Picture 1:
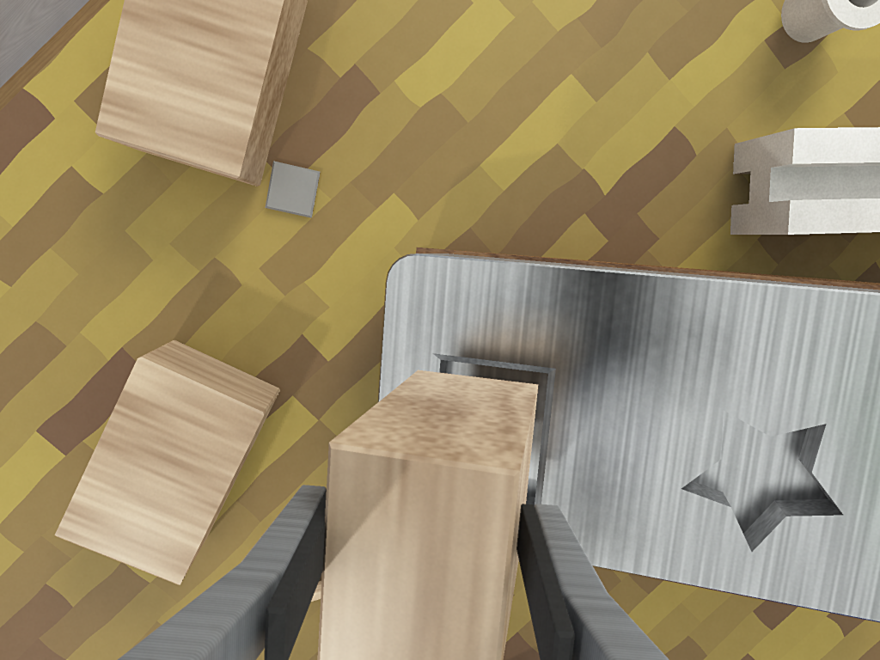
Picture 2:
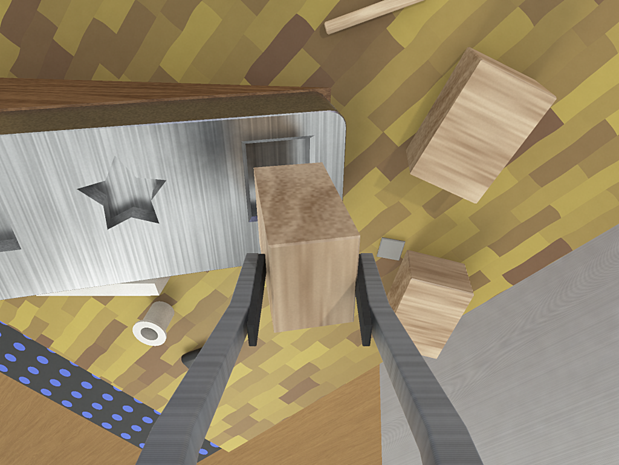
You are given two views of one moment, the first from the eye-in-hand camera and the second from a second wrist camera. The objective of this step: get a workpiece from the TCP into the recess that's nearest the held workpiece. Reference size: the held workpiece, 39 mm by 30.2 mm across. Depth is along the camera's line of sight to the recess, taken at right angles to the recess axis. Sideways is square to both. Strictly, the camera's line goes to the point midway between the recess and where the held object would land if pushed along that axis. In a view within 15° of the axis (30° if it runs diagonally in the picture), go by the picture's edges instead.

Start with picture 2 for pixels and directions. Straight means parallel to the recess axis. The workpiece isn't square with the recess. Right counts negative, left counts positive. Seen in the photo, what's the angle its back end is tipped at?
2°
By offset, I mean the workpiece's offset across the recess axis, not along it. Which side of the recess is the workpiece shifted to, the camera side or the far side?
The far side, 2.0 mm.
